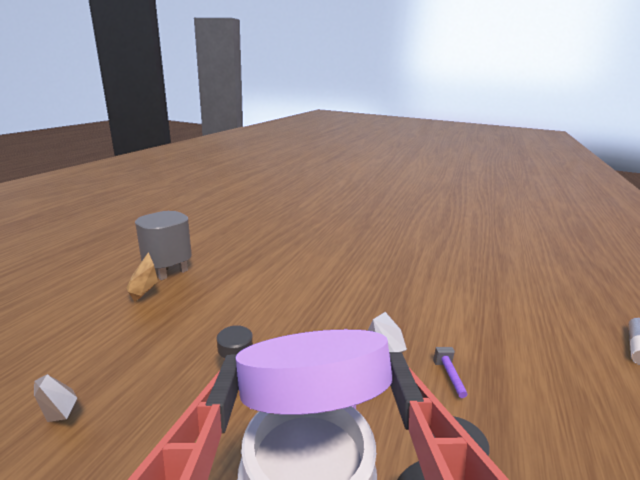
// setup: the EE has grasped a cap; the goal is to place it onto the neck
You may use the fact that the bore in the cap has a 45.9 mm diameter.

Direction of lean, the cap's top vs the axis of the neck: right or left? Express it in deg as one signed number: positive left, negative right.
9.5
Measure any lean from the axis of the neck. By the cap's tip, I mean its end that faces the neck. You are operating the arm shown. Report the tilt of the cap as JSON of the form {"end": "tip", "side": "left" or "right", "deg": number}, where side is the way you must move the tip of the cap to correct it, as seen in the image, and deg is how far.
{"end": "tip", "side": "left", "deg": 9.5}
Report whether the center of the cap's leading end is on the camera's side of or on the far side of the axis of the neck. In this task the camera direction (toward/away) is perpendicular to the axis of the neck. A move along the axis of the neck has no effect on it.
far side
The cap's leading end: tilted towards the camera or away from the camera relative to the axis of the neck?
towards
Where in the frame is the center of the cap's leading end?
(316, 384)
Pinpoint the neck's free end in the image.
(309, 440)
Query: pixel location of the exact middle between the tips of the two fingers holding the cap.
(314, 365)
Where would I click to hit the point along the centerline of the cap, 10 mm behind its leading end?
(312, 353)
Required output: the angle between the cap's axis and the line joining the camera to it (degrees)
72.7 deg
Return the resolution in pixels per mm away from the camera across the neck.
2.6
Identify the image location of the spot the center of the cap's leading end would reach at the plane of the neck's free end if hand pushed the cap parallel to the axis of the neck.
(314, 424)
